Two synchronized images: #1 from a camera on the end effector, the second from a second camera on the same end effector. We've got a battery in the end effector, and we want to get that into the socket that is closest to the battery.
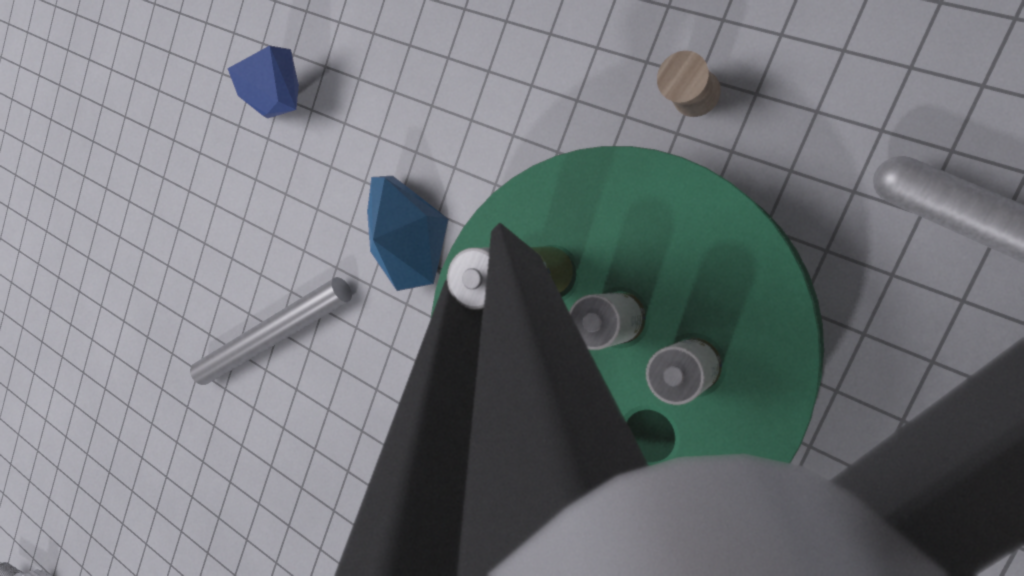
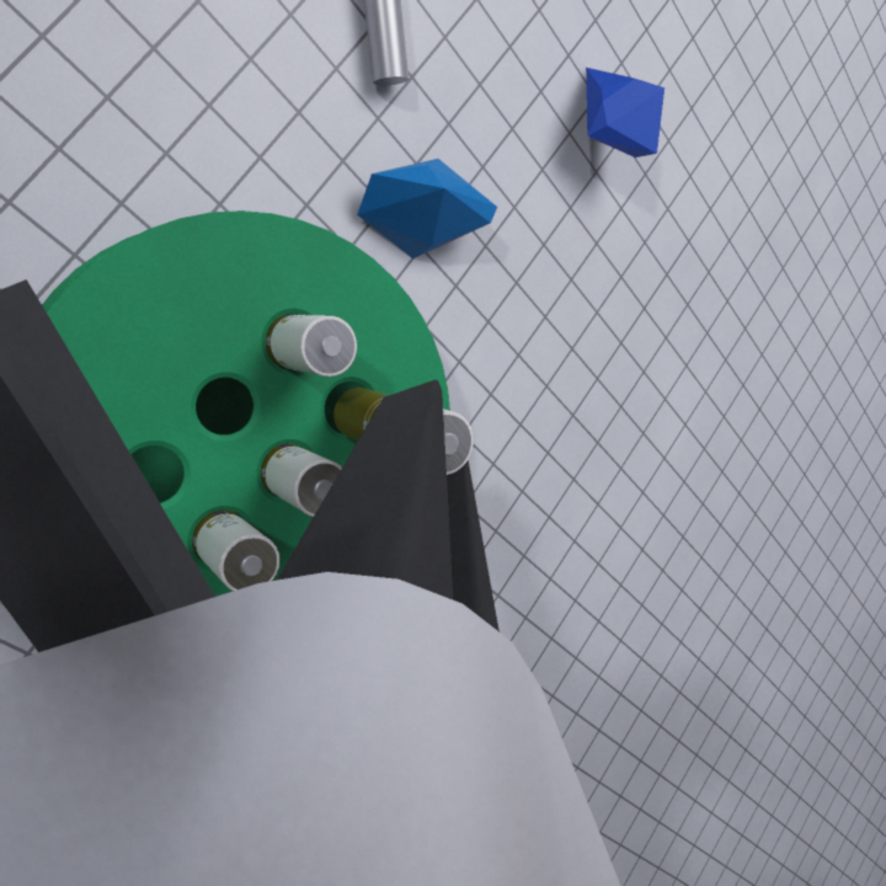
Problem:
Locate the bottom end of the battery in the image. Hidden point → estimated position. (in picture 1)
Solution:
[550, 270]
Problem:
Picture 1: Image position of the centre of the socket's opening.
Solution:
[551, 274]
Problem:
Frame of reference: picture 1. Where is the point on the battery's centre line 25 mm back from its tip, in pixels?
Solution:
[516, 274]
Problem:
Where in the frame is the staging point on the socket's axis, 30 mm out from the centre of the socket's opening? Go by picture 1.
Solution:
[508, 273]
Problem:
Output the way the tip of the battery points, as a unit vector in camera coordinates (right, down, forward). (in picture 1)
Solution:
[0.41, -0.05, 0.91]
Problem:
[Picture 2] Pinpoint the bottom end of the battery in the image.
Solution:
[357, 413]
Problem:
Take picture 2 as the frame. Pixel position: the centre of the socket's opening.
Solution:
[350, 408]
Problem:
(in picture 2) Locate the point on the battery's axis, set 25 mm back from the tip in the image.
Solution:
[396, 426]
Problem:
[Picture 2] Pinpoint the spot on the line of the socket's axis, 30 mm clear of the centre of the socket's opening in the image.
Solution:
[402, 422]
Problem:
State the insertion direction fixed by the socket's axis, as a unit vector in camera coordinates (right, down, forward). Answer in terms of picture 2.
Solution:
[-0.53, -0.15, 0.83]
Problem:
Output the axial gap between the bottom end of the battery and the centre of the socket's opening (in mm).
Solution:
3
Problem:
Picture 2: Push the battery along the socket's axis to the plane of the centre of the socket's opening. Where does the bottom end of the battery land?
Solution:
[353, 412]
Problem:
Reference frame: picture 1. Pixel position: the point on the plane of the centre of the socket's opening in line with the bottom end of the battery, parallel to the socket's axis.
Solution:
[554, 270]
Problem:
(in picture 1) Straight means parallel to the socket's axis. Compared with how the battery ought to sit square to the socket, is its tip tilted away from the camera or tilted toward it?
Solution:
Away from the camera
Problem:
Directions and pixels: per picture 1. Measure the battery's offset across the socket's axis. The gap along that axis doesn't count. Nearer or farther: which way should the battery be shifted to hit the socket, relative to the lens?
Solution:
Farther
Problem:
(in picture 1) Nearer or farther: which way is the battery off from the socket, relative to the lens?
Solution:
Nearer
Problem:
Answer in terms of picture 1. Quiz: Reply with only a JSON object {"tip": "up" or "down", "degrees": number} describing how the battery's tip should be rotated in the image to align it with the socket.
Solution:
{"tip": "down", "degrees": 3}
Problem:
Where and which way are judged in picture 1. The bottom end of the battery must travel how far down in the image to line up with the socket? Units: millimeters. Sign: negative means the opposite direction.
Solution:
1
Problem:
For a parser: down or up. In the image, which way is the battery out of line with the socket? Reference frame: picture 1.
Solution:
up
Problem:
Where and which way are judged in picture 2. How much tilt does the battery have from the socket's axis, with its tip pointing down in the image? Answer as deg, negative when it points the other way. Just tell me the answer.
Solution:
-1
